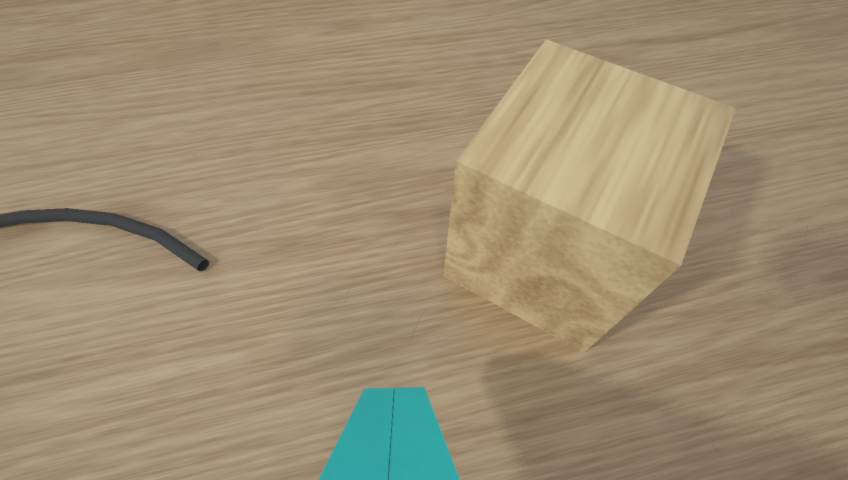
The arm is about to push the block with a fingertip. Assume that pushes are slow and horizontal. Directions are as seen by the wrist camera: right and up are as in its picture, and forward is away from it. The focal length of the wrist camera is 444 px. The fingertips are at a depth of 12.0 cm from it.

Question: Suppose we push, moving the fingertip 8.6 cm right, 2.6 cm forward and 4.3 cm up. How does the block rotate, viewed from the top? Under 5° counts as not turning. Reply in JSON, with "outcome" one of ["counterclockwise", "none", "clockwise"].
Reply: {"outcome": "counterclockwise"}
